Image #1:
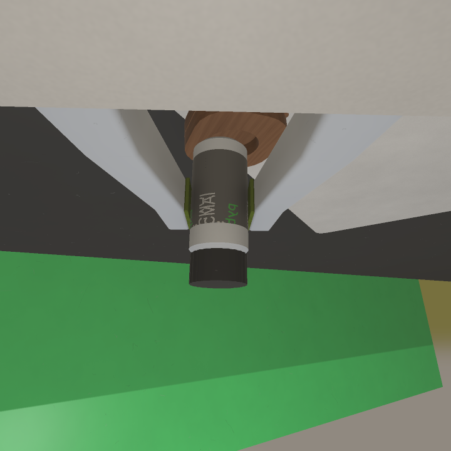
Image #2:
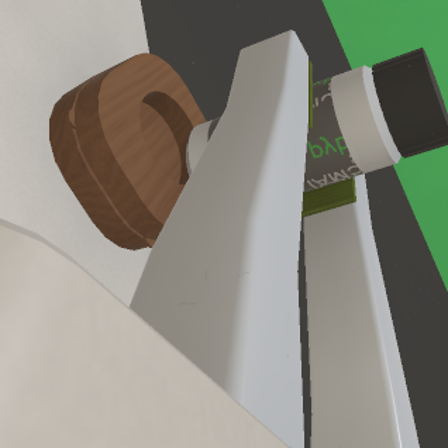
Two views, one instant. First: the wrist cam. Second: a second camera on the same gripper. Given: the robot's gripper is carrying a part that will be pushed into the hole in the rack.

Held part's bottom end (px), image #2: [207, 171]
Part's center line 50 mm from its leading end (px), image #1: [218, 257]
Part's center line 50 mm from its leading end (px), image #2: [393, 109]
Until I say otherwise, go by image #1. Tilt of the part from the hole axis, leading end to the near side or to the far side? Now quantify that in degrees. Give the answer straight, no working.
Far side, 1 degree
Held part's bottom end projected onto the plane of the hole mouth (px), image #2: [179, 183]
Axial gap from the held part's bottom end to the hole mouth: 8.8 mm
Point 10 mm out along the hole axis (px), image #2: [203, 123]
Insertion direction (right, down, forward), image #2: [-0.88, 0.37, 0.29]
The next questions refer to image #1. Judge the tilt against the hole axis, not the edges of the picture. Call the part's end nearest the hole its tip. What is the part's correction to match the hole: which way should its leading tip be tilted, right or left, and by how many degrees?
Left, 3 degrees
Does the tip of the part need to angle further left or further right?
Further left
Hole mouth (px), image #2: [172, 137]
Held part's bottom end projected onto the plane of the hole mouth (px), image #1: [219, 132]
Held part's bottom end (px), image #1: [220, 149]
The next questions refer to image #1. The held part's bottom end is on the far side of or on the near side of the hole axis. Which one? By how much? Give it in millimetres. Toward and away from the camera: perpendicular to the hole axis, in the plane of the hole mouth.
Near side, 12.2 mm
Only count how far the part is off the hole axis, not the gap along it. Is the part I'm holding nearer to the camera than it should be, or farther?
It's nearer than it should be.
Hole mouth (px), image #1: [231, 145]
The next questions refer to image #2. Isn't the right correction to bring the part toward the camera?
No
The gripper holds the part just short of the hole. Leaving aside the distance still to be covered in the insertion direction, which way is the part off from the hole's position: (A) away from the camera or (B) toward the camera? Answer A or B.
B
